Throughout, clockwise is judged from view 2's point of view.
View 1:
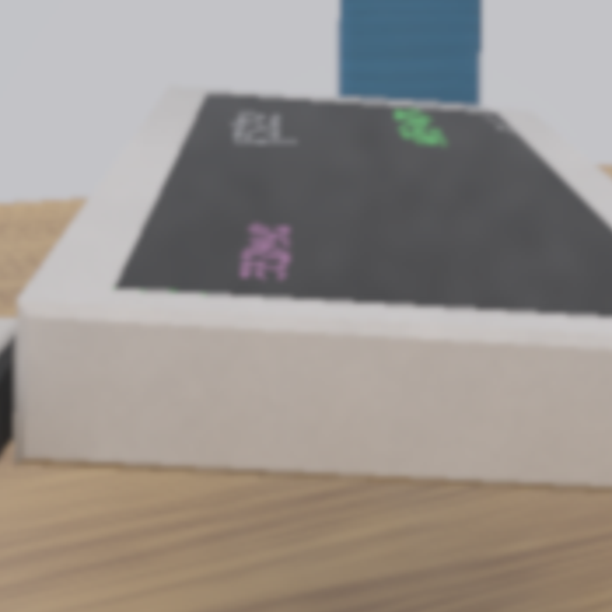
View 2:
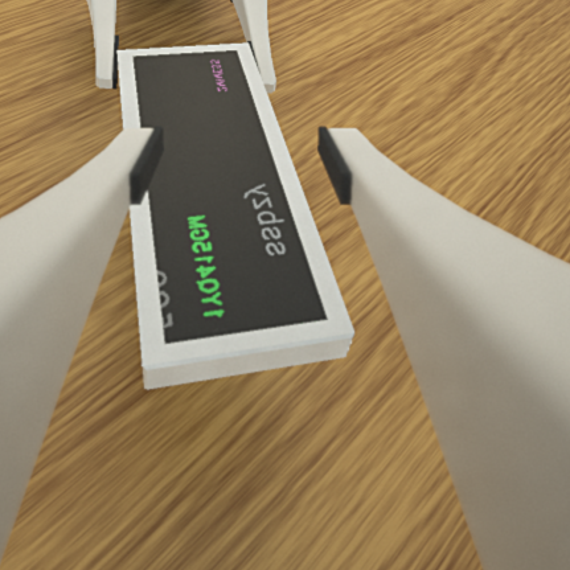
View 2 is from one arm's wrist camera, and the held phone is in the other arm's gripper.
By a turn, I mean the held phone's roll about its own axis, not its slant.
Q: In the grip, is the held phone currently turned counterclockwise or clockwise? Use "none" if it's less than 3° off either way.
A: counterclockwise
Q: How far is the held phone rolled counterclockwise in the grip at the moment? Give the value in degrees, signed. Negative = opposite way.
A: 4.3
